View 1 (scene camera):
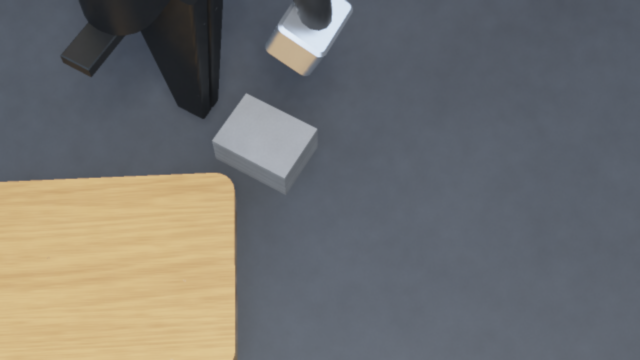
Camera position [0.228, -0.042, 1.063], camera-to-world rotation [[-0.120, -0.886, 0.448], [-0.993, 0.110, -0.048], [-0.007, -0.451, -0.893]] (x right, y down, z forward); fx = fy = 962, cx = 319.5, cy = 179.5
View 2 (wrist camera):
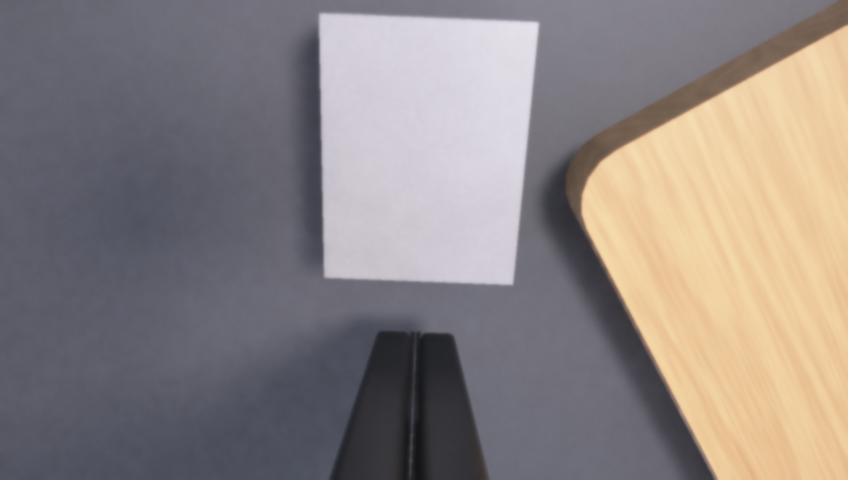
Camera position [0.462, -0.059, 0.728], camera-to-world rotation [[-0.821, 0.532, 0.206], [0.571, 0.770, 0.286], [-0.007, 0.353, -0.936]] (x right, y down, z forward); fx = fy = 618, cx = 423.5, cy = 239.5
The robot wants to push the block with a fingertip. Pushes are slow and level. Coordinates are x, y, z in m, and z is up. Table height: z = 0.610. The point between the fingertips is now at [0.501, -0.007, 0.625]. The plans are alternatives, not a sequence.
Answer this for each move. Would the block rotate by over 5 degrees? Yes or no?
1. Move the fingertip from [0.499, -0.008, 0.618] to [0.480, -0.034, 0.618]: No
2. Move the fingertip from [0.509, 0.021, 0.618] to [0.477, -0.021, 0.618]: Yes
